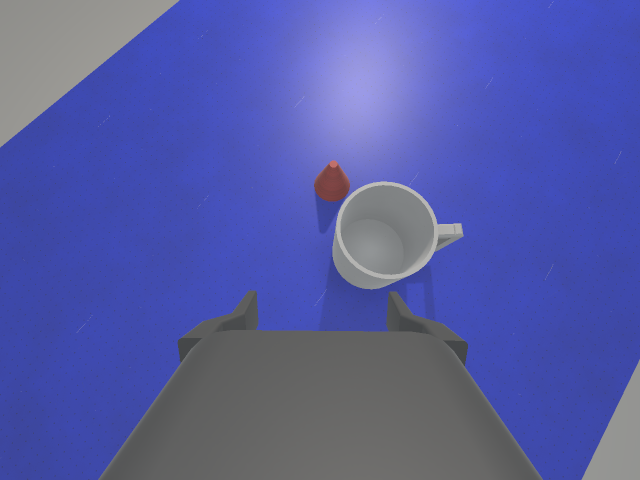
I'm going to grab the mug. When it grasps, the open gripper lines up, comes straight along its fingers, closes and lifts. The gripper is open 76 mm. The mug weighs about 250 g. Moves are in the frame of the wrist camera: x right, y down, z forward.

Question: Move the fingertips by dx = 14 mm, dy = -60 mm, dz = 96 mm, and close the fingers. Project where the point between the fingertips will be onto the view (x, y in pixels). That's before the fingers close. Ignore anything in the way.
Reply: (336, 218)

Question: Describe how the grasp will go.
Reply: It's held firmly, and lifts cleanly.
